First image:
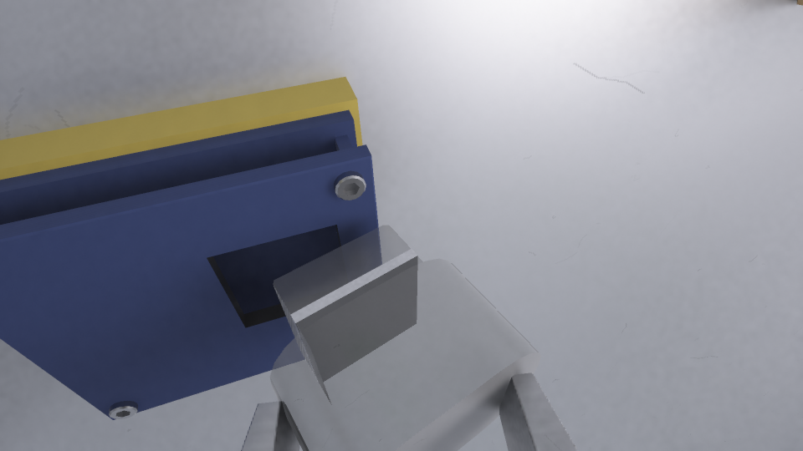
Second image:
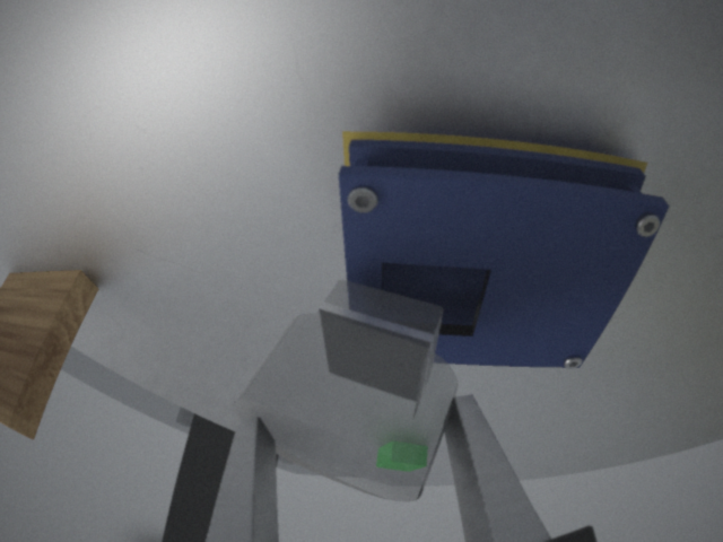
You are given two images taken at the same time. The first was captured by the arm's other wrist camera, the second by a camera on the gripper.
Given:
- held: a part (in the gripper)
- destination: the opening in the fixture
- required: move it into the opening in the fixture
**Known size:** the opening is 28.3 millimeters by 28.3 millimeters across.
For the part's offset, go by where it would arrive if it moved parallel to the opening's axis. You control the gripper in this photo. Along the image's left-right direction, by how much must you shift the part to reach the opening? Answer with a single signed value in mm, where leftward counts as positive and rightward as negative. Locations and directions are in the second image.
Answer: -11 mm
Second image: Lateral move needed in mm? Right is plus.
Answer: 11 mm
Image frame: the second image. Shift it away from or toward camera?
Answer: Toward
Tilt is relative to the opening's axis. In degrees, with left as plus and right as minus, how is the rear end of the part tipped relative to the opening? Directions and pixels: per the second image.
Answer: +16°
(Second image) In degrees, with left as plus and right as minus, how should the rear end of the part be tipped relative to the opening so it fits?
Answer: -16°
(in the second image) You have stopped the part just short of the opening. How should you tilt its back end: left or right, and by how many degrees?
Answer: Right, 16°
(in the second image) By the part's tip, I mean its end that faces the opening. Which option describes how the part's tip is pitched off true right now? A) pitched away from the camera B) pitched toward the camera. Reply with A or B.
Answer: A
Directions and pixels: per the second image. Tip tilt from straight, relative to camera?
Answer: 2° away from the camera.
